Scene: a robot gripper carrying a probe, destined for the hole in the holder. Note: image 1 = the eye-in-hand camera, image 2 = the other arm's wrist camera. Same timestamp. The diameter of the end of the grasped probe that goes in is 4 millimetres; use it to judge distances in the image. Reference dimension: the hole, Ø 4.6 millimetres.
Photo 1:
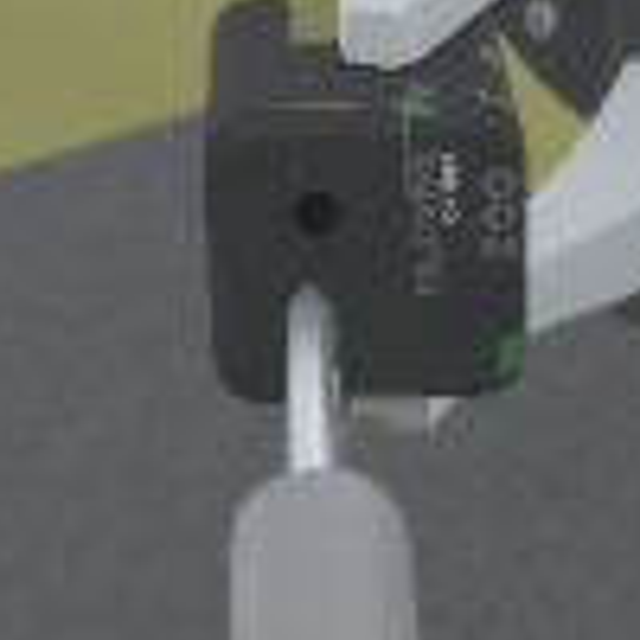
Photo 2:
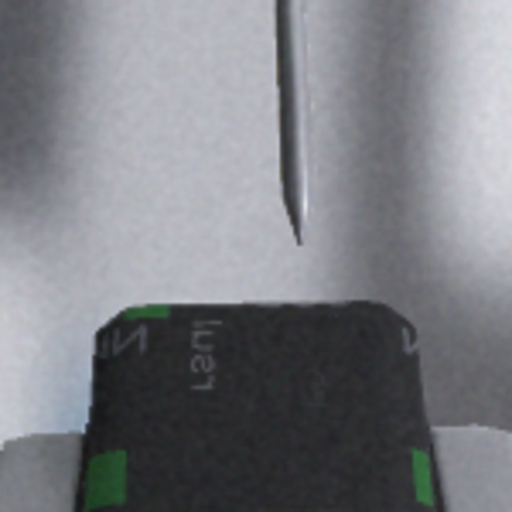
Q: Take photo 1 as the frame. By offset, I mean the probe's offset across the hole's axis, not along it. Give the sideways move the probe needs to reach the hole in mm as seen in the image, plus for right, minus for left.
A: +1.1 mm
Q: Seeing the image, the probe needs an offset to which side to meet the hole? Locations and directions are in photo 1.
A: The right
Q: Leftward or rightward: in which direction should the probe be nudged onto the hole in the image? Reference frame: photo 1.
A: Rightward
